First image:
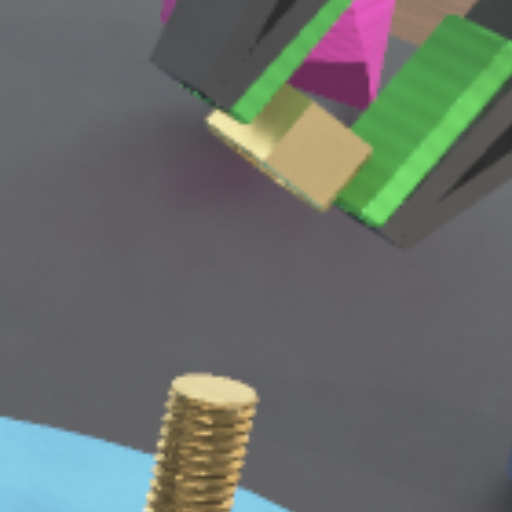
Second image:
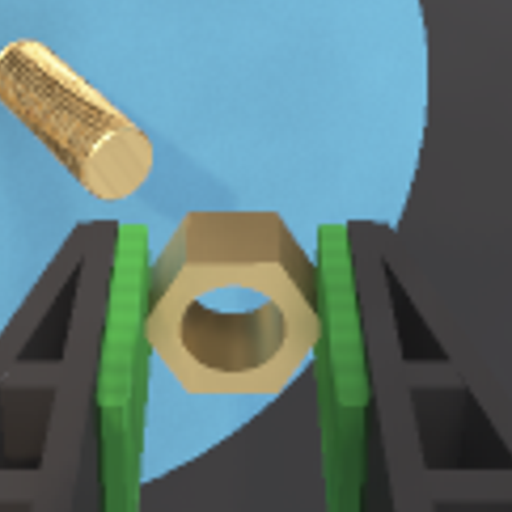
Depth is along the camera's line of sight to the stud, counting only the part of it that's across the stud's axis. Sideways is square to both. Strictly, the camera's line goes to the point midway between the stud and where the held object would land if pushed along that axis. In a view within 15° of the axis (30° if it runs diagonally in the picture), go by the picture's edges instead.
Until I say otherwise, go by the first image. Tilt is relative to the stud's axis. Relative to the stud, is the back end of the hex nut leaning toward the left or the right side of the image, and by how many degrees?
Toward the right side, 28 degrees
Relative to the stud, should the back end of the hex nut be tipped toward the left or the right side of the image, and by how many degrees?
Toward the left side, 28 degrees
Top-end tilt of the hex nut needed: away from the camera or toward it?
The top end needs tilting 17° toward the camera.
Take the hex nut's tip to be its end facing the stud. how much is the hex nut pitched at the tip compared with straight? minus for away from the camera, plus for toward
+17°
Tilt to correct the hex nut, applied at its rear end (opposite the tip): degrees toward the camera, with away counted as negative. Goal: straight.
17°
